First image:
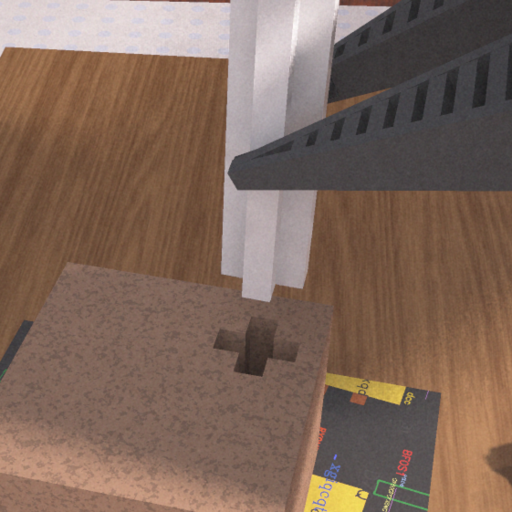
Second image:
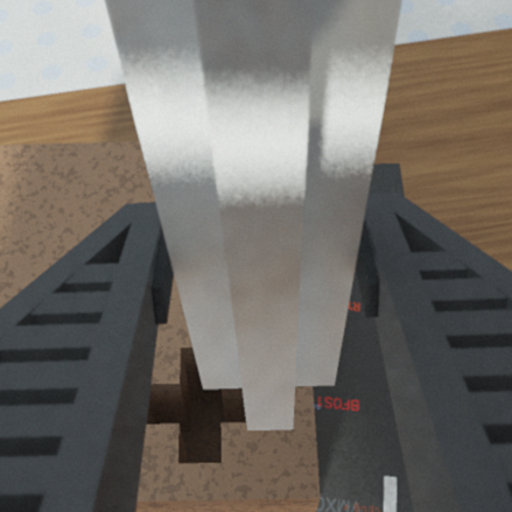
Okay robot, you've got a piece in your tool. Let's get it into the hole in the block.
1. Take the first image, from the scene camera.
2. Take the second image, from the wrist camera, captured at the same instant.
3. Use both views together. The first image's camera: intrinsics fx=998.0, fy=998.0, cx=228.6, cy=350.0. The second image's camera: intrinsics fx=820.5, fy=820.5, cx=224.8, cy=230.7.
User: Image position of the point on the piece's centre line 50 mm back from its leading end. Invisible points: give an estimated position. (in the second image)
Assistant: (260, 182)
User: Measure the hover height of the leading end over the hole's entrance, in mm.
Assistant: 11.5 mm
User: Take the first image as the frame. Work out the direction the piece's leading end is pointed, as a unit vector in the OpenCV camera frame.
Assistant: [-0.03, 0.70, 0.72]
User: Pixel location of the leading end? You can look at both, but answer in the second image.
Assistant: (267, 368)
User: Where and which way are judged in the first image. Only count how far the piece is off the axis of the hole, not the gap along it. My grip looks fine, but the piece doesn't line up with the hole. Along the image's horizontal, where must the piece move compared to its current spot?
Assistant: To the left of it.
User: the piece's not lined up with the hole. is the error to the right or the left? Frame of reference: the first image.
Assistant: to the right
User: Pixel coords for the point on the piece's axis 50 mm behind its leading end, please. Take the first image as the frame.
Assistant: (279, 77)
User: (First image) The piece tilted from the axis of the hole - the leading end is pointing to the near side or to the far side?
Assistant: far side
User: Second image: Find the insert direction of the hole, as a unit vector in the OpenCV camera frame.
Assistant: [0.03, 0.51, 0.86]
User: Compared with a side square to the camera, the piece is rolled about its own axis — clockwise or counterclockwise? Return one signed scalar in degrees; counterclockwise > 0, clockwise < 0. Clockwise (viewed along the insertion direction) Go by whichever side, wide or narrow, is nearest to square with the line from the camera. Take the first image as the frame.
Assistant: -9.0
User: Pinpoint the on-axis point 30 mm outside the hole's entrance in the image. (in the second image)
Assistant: (186, 323)
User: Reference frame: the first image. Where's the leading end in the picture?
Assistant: (264, 276)
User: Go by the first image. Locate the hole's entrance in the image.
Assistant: (256, 345)
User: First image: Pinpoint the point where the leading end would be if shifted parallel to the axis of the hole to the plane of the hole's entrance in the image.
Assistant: (262, 314)
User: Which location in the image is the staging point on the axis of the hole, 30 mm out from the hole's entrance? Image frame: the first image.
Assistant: (261, 239)
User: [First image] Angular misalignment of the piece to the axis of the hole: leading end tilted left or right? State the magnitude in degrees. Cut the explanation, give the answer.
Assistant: left, 1.2°
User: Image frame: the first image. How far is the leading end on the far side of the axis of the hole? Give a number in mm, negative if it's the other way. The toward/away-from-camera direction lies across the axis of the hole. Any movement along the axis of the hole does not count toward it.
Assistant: 10.5
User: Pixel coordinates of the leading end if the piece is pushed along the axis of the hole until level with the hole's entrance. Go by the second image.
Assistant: (267, 395)
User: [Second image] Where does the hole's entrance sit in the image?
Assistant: (200, 402)
